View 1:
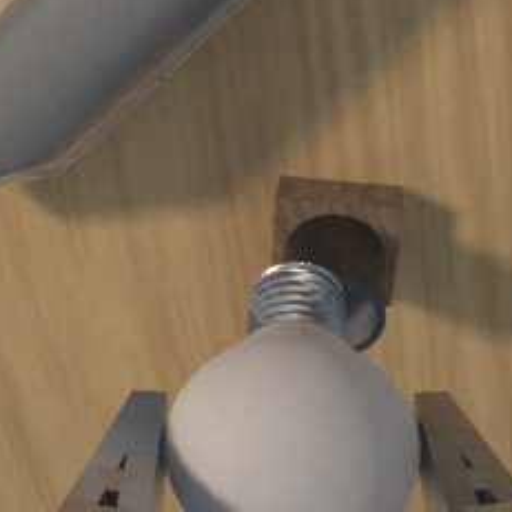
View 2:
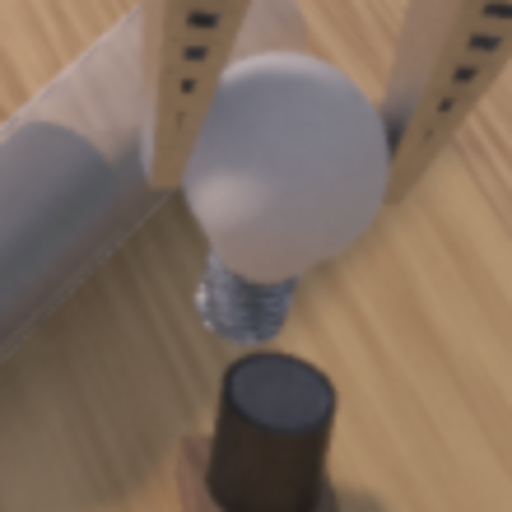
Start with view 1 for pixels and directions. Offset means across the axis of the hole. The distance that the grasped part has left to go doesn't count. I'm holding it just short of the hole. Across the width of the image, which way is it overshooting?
To the left.

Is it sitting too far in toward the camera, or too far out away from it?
Too far in toward the camera

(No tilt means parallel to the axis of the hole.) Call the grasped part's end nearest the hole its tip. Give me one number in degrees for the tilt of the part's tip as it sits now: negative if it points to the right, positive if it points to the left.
+3.4°

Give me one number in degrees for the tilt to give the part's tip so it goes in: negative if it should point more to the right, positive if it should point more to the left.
-3.4°

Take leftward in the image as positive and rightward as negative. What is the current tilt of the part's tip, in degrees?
3.4°

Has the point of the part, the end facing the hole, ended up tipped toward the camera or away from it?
Toward the camera
